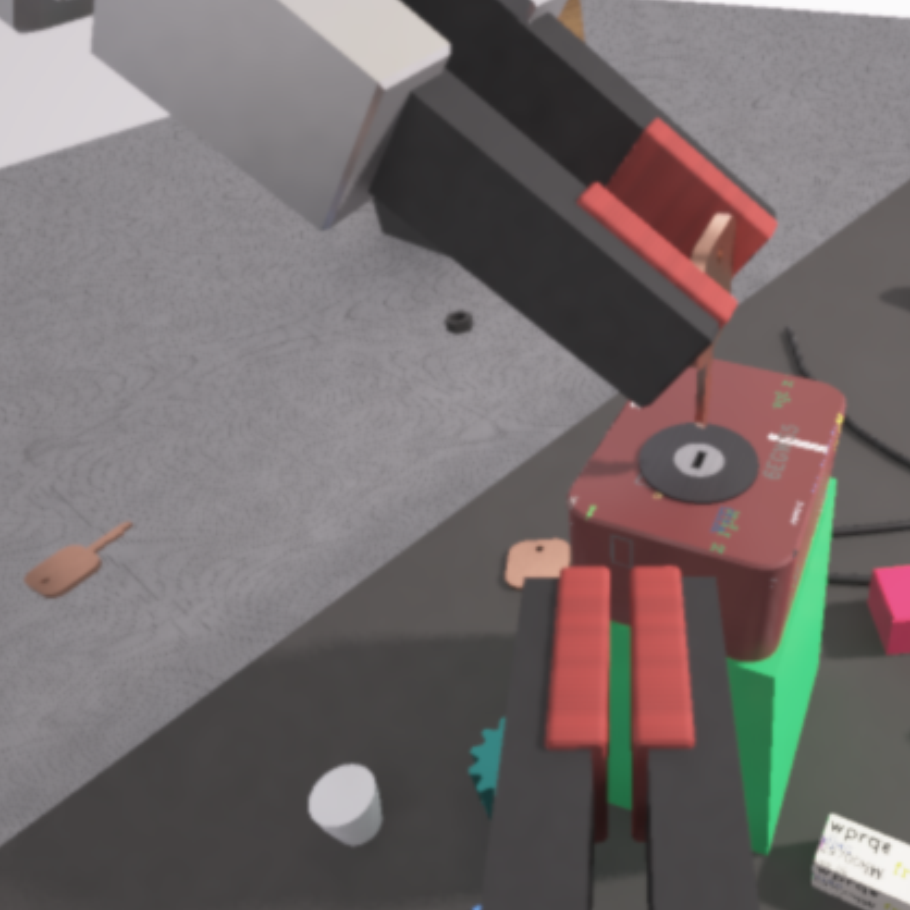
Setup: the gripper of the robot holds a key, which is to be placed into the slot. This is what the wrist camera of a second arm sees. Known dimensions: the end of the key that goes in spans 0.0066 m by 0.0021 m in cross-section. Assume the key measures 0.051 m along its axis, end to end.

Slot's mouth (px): (699, 459)
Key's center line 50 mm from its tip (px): (713, 233)
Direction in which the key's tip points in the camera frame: [0.01, 0.74, 0.67]
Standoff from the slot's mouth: 11 mm
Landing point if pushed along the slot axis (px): (699, 458)
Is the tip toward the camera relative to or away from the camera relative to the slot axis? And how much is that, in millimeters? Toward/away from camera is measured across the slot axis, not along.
Away, 1 mm
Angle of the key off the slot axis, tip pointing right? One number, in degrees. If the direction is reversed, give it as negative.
0
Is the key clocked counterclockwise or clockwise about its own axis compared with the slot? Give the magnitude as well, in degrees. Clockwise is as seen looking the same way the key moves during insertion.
Unclear from this view: somewhere between 20° clockwise and 10° counterclockwise. I'd look again from closer, or from another side.
